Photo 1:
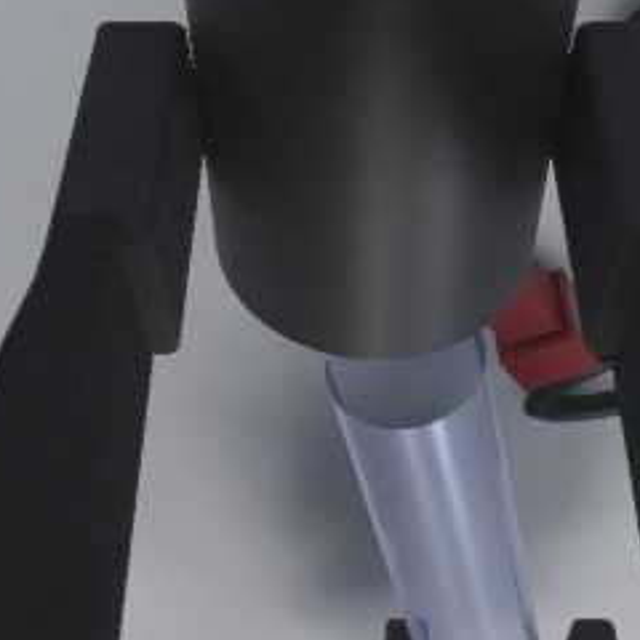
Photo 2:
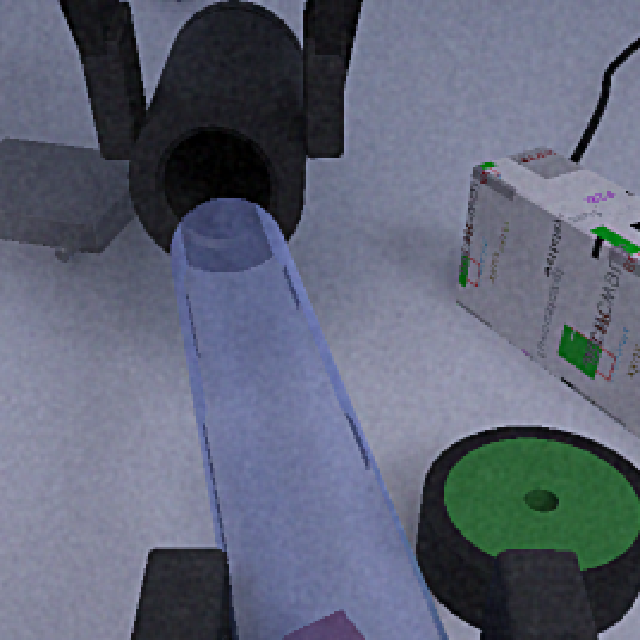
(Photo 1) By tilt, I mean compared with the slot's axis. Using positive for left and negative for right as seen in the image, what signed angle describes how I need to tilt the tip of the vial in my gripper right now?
-11.5°
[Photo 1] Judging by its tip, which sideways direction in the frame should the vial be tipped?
Right
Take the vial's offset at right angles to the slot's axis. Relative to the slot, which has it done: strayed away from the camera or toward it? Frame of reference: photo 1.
away
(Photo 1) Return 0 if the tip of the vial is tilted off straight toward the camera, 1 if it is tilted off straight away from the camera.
1
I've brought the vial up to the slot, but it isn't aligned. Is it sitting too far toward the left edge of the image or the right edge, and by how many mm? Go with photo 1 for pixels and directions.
The right edge, 3.7 mm
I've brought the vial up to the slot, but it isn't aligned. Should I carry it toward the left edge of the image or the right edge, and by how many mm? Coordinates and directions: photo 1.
The left edge, 3.7 mm
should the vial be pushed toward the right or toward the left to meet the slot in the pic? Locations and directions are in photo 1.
toward the left
